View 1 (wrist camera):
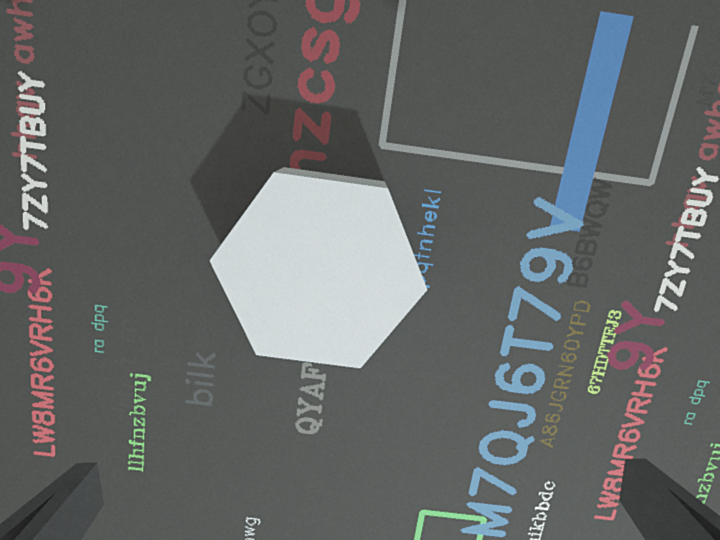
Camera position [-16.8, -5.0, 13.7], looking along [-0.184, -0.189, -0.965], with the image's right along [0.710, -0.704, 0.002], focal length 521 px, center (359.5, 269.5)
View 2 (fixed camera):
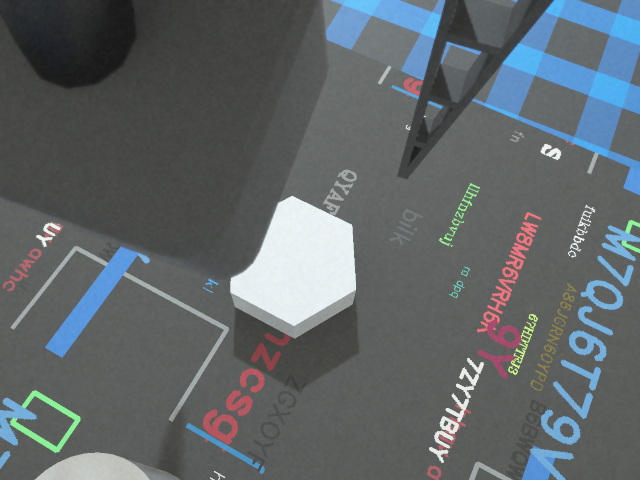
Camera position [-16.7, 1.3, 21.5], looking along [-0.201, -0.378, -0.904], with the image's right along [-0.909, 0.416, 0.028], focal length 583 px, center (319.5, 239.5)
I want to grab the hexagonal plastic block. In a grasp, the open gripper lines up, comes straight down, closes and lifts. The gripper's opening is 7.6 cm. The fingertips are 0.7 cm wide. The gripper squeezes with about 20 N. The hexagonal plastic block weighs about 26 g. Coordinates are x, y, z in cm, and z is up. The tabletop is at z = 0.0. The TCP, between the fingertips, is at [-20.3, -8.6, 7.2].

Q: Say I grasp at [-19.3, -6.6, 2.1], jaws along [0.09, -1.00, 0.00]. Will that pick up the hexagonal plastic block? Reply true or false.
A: false
